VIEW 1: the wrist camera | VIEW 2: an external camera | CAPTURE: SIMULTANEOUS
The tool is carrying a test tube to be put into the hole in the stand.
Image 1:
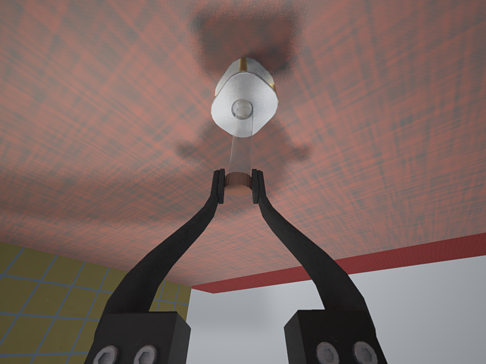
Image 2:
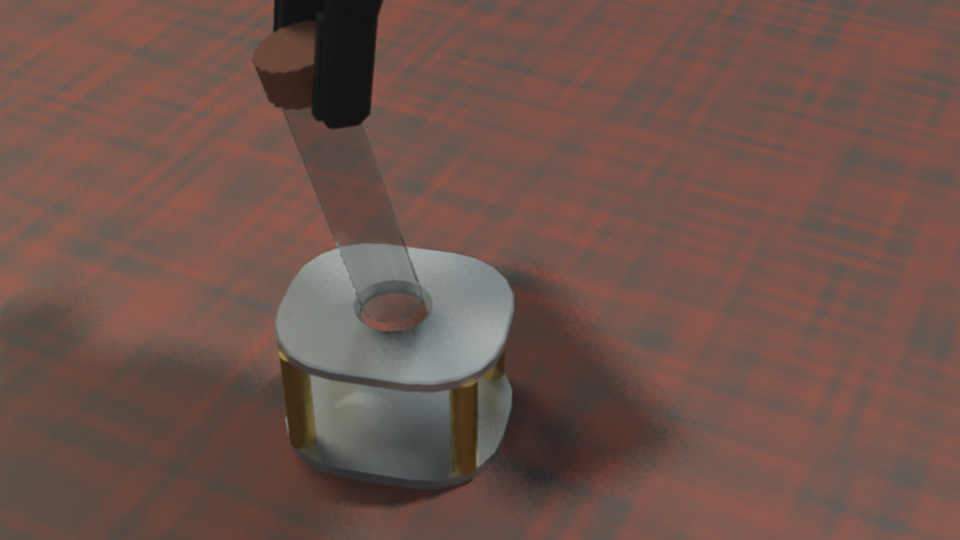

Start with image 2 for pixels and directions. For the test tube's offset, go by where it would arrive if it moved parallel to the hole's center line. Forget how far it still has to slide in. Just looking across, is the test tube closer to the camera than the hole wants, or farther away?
closer

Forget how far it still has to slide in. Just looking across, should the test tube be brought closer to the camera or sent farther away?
farther away

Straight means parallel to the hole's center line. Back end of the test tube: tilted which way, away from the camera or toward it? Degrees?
Toward the camera, 2°

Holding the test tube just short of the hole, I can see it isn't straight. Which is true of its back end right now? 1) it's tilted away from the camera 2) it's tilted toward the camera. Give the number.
2

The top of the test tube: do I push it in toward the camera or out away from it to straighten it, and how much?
Out away from the camera, 2 degrees

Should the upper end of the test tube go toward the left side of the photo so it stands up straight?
No

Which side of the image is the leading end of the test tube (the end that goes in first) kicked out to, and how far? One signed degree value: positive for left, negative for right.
-14°
